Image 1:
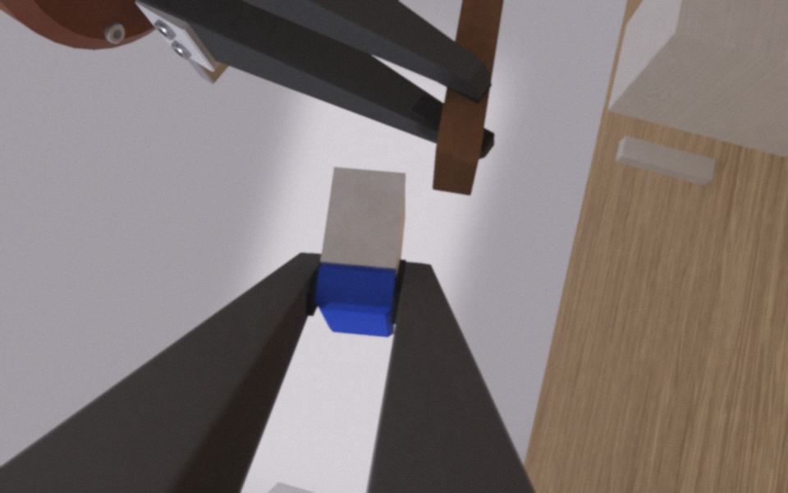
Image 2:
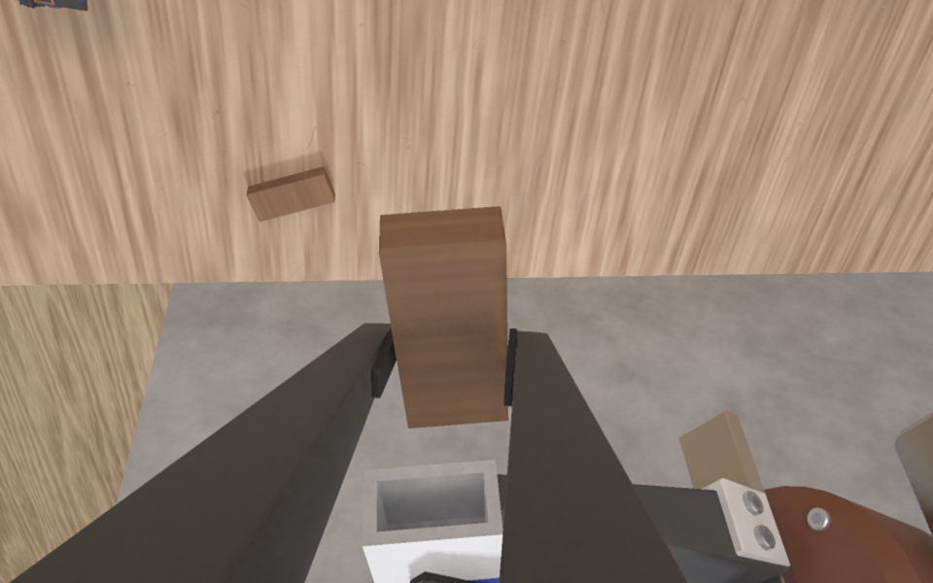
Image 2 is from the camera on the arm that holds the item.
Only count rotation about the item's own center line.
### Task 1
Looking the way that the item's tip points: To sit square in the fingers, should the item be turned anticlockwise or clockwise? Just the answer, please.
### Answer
clockwise
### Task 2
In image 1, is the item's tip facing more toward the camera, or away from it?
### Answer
toward
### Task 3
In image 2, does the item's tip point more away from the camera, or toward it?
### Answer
away
